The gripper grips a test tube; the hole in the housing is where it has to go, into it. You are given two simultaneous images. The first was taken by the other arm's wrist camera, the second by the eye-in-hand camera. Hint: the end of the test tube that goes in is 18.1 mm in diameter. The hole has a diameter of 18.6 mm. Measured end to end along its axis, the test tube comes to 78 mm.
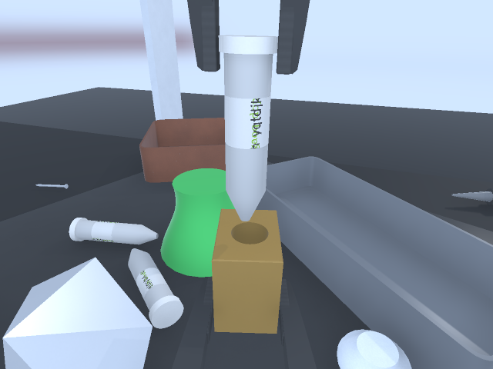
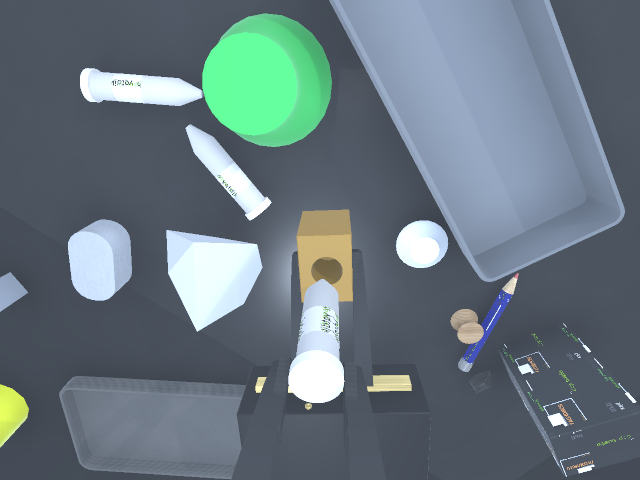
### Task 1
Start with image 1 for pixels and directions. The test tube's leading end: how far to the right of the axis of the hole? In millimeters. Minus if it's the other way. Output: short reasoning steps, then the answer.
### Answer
Tip at (245, 218), hole at (249, 232)
Gap along the axis ≈ 9.5 mm
Pushed straight in, it lands at (244, 235)
Its miss has a component of 4.8 px to the left
Scale that way ≈ 2.03 px/mm
Offset = 4.8 / 2.03 = 2.4 mm
Answer: -2.4

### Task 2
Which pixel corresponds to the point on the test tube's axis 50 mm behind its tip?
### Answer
(247, 114)

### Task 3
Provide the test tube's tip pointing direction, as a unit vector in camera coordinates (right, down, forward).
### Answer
[-0.02, 0.89, 0.46]

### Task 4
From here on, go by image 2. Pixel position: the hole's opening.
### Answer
(326, 271)

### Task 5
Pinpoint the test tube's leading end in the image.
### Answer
(322, 282)

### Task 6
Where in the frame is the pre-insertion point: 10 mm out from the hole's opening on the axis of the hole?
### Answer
(326, 279)

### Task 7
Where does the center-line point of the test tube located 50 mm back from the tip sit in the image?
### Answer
(319, 336)

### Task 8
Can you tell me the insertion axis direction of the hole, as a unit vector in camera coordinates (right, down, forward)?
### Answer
[0.04, -0.38, 0.92]

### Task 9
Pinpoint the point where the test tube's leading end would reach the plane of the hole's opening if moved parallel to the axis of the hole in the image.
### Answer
(323, 274)
